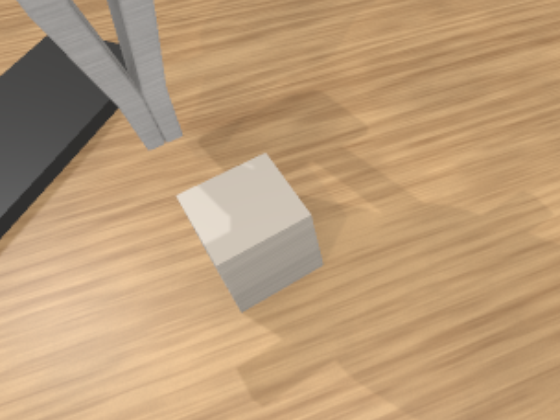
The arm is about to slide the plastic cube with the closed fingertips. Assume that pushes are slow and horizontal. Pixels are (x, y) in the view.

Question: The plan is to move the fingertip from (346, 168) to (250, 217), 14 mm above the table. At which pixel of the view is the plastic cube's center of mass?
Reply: (253, 232)

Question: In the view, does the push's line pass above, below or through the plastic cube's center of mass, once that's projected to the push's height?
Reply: Above it

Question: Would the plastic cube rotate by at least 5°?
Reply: Yes.
